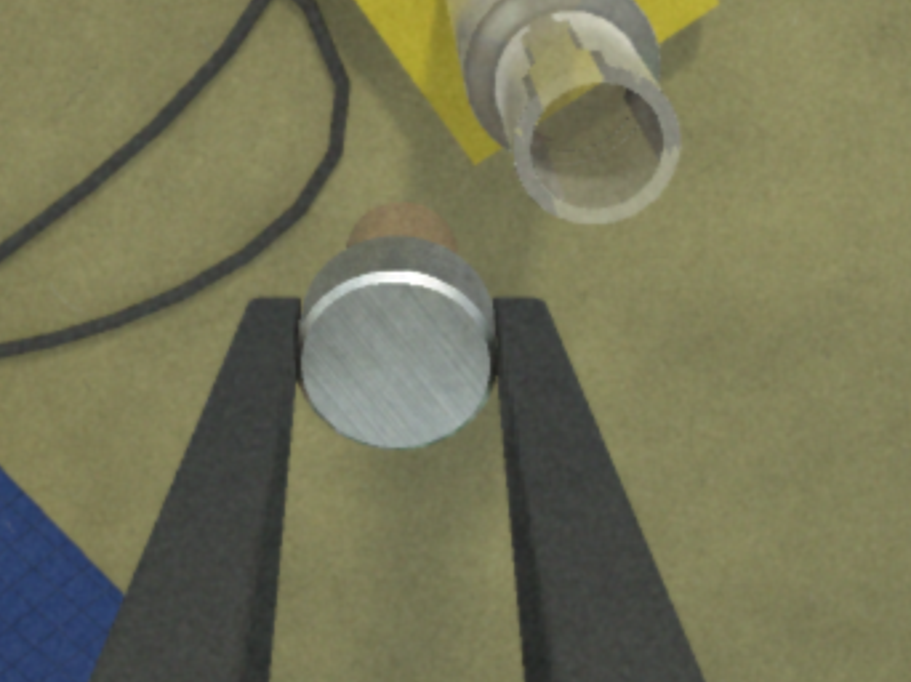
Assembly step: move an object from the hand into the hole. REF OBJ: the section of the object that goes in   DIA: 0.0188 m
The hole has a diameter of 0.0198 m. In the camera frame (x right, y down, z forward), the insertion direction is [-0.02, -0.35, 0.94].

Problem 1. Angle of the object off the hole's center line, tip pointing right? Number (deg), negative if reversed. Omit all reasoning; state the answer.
3

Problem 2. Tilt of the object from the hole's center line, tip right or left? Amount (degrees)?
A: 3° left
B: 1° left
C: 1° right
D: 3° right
D

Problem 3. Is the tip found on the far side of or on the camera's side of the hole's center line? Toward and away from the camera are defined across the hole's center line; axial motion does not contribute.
Far side

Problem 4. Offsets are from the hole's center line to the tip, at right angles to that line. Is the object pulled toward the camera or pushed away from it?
pushed

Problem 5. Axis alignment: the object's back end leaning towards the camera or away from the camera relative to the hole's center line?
Away

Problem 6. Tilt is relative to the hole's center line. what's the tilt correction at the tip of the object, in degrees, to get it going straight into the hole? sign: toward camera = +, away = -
-2°

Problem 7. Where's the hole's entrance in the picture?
(596, 146)

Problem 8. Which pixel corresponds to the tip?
(402, 253)

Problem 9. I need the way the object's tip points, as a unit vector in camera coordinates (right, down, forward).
[0.03, -0.39, 0.92]

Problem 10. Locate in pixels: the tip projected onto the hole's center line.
(599, 151)
